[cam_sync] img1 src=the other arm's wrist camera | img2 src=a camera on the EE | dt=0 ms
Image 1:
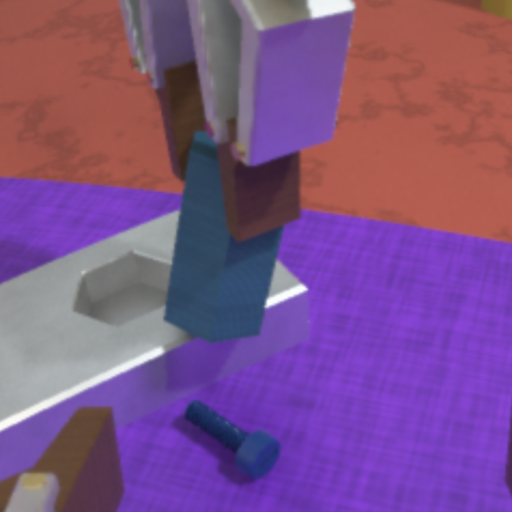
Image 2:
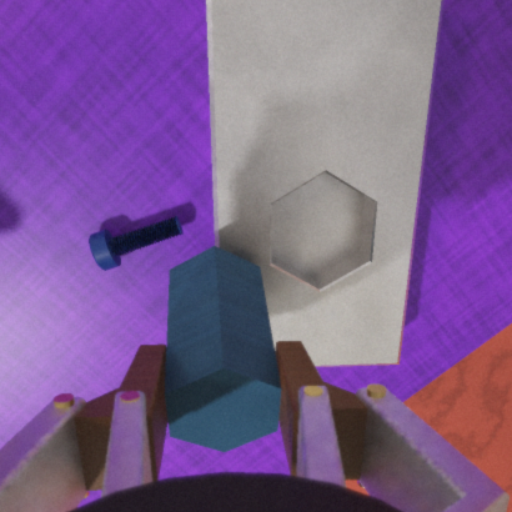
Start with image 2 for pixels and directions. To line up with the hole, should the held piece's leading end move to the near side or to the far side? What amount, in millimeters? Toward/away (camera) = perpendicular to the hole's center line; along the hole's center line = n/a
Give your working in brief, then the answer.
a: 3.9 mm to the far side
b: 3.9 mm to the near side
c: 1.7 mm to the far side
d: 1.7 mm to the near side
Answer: Image 2: tip at [215, 289], hole at [322, 234]
Image 1: tip at [213, 313], hole at [125, 286]
Let g be the gap along the axis, d the offset away from image 2's camera, and s the offset to the right in image 2
s ≈ -43.6 mm
In image 2 it looks -10.4 mm out along the axis: 0.29 g + 0.89 d + 0.36 s = -10.4
In image 1 it looks -16.5 mm out along the axis: 0.79 g + 0.32 d + 0.52 s = -16.5
Solving: g = 6.2 mm, d = 3.9 mm
Answer: b

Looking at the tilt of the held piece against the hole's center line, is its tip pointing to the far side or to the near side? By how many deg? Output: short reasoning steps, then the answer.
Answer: If it were straight, the held piece would be seen about 18° from end-on
It's seen about 37° from end-on
Its rear end leans 37 - 18 = 19° to the far side, so its tip points to the near side
Answer: Near side, 19°

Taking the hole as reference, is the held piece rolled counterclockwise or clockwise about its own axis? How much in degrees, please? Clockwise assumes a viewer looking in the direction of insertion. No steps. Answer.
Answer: 0°

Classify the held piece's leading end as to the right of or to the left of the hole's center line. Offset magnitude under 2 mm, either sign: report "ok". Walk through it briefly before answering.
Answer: Tip at [215, 289], hole at [322, 234]
Gap along the axis ≈ 6.1 mm
Pushed straight in, it lands at [215, 284]
Its miss has a component of 117.5 px left
Scale that way ≈ 2.69 px/mm
Offset = 117.5 / 2.69 = 43.7 mm
Answer: Left
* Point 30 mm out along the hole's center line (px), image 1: [109, 221]
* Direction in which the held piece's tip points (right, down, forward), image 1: [-0.25, 0.77, 0.58]
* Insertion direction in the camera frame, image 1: [0.00, 0.66, 0.75]
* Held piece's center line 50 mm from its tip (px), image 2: [222, 389]
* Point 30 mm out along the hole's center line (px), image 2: [340, 254]
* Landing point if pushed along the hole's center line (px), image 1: [215, 326]

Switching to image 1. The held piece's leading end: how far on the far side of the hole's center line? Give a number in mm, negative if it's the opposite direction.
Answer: -33.1

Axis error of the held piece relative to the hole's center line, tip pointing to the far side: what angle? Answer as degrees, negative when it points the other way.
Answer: -7

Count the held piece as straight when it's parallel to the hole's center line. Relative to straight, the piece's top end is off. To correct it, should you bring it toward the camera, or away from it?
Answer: toward
